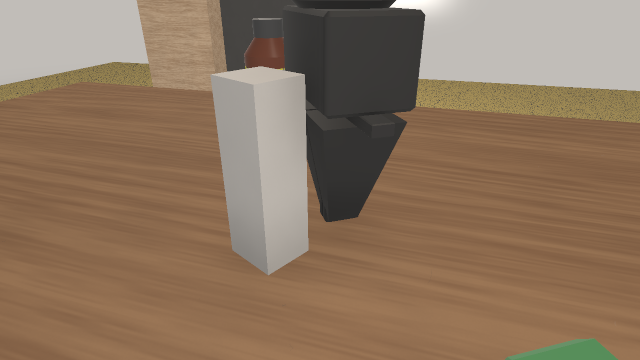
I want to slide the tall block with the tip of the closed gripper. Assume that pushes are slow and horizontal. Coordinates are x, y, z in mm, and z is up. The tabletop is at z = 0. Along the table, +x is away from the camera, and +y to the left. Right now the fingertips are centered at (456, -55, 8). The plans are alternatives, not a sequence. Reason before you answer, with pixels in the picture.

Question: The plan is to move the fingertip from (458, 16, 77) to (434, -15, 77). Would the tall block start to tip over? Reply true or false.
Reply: Center of mass: (264, 171)
Path: (202, 94) to (255, 106)
The push is 77 mm up, and the edge of the base is 15 mm past the center of mass.
Tipping takes table friction over about 0.2, and most tables have more.
Answer: true

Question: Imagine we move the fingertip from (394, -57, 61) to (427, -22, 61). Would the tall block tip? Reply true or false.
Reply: Center of mass: (264, 171)
Path: (354, 178) to (271, 146)
The push is 61 mm up, and the edge of the base is 15 mm past the center of mass.
Tipping takes table friction over about 0.2, and most tables have more.
Answer: true

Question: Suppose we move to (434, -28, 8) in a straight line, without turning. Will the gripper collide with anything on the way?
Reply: Path of the gripper's tip: (338, 214) to (291, 236)
Height above the table: 8 mm to 8 mm
After 3 mm, the body of the gripper hits the tall block at (305, 104).
Answer: Yes

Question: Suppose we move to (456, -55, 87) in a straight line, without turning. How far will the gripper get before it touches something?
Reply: Path of the gripper's tip: (338, 214) to (341, 75)
Height above the table: 8 mm to 87 mm
Nothing is in the way.
Answer: All the way
